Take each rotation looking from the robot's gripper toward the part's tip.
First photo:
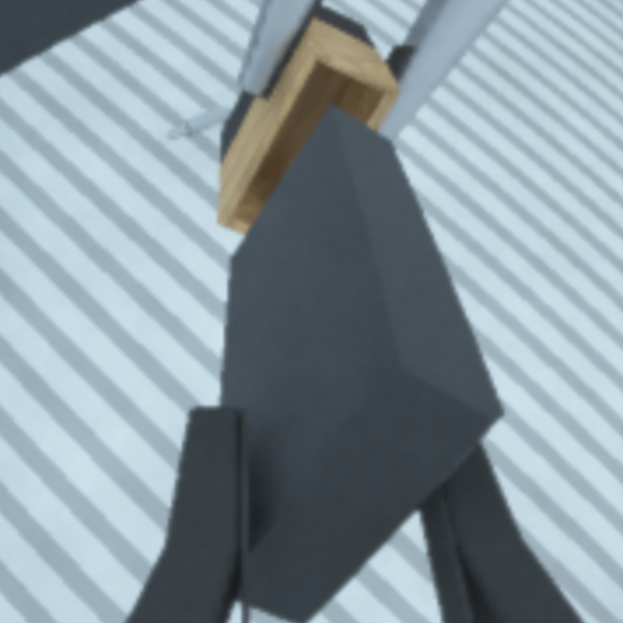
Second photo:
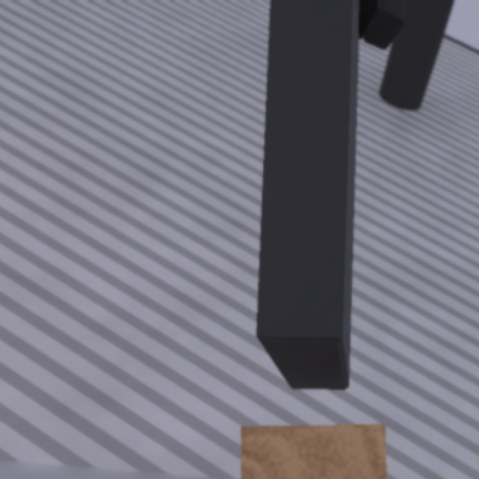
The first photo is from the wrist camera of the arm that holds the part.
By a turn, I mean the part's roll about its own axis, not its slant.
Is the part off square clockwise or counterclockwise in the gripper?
clockwise
